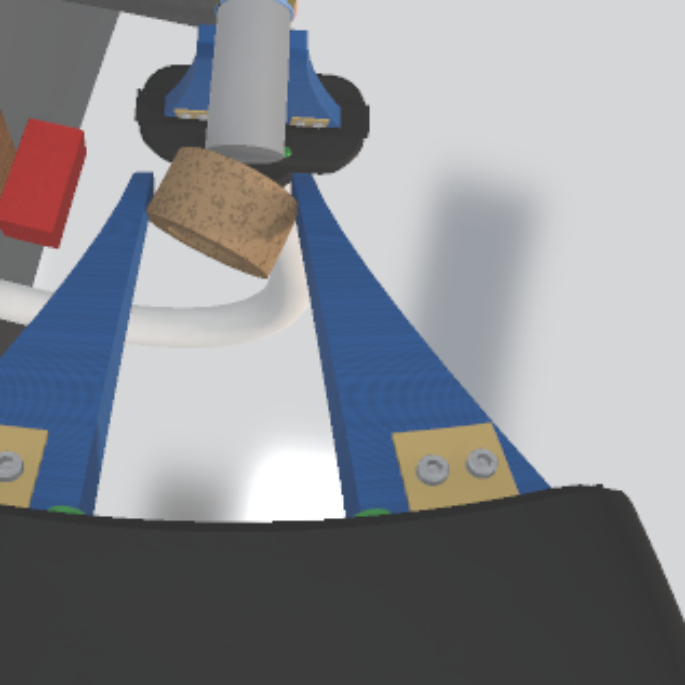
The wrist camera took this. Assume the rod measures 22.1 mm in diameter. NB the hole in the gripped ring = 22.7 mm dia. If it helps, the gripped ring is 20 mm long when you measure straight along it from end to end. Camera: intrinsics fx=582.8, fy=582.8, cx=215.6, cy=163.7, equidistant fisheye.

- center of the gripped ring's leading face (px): [239, 181]
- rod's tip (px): [244, 154]
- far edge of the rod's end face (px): [243, 163]
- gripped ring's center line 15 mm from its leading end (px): [213, 230]
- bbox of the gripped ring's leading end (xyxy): [179, 145, 300, 214]
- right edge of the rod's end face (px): [283, 157]
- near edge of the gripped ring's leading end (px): [242, 162]
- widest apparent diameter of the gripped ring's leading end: 135 px
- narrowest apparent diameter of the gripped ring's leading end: 33 px
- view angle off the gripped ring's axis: 76°
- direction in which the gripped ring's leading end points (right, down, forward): [0.45, -0.86, 0.25]
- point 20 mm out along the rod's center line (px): [238, 226]
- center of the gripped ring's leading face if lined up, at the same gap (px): [241, 184]
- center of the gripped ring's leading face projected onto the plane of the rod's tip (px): [241, 151]
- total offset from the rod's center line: 3.3 mm
